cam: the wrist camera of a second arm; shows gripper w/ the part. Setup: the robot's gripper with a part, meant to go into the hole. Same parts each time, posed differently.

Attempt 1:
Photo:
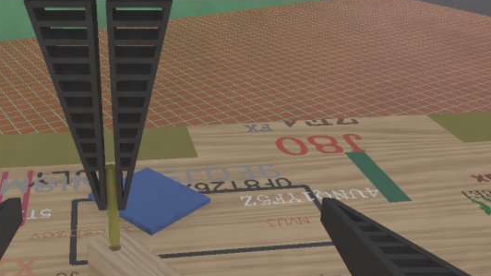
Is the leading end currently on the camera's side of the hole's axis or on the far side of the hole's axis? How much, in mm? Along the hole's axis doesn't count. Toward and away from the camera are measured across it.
0.0 mm
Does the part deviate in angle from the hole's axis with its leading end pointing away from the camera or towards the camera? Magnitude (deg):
0 deg

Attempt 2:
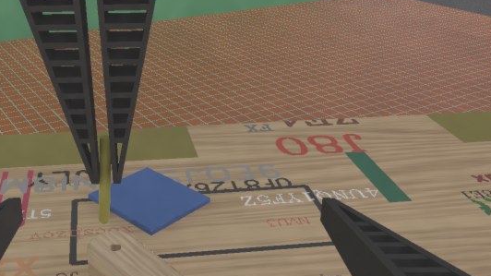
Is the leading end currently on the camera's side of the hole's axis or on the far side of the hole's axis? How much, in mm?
1.0 mm to the far side
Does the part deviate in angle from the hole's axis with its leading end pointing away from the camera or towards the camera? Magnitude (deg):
5 deg towards

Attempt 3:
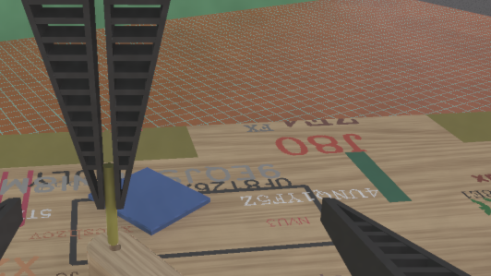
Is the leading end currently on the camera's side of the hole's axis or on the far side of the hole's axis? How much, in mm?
0.9 mm to the camera's side
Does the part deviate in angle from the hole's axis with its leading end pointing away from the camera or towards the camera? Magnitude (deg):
0 deg

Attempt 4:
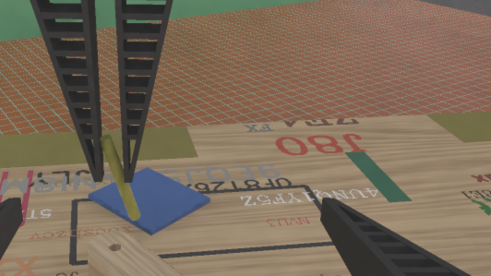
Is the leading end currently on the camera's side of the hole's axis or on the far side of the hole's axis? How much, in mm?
5.0 mm to the camera's side

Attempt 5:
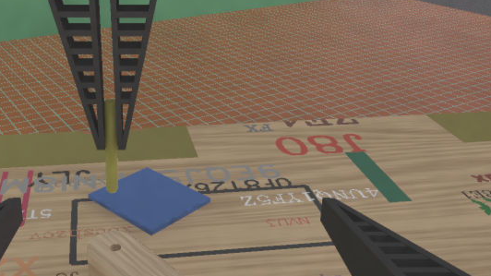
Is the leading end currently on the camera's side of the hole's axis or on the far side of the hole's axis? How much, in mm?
0.0 mm
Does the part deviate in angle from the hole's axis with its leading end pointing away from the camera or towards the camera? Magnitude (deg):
3 deg towards

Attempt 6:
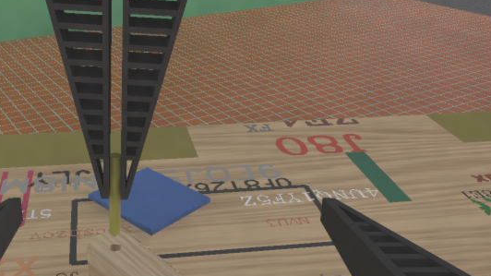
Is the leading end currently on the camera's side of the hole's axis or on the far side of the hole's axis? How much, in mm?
1.8 mm to the far side

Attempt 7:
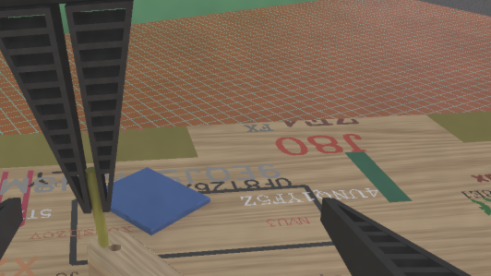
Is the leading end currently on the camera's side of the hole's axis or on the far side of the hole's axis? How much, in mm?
0.3 mm to the camera's side
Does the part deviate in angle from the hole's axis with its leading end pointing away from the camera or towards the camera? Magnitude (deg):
2 deg away

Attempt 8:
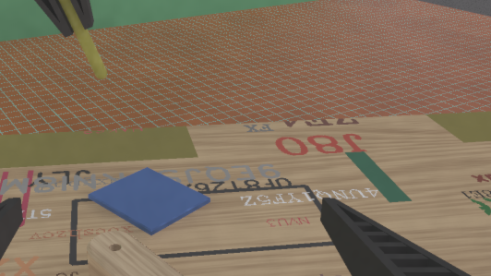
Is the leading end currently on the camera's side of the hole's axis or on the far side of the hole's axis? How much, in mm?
8.4 mm to the far side
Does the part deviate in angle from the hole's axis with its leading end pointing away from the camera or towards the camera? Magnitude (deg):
3 deg away
